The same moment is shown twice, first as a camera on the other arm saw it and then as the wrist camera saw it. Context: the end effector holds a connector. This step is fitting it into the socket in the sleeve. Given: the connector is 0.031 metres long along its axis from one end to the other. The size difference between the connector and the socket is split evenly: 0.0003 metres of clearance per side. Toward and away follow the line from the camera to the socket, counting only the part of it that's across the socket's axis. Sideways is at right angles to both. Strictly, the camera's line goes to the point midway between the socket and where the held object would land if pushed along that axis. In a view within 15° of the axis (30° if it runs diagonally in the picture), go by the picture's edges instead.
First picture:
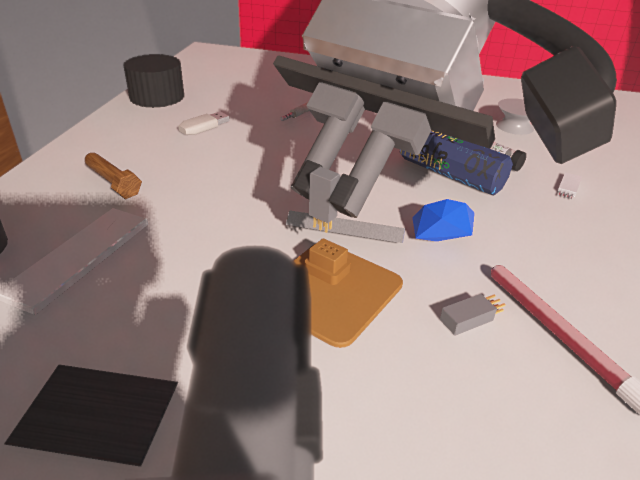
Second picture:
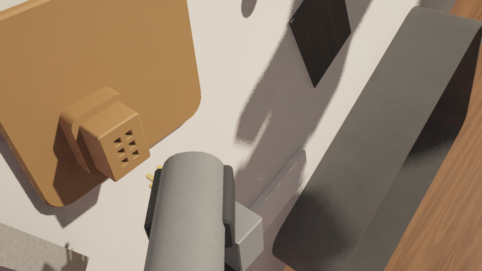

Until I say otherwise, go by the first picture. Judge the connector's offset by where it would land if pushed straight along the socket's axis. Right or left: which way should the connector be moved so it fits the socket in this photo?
right

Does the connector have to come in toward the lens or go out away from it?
in

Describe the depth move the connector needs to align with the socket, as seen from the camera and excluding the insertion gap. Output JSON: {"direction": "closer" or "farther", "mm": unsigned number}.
{"direction": "closer", "mm": 3}

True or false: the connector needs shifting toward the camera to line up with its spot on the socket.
True
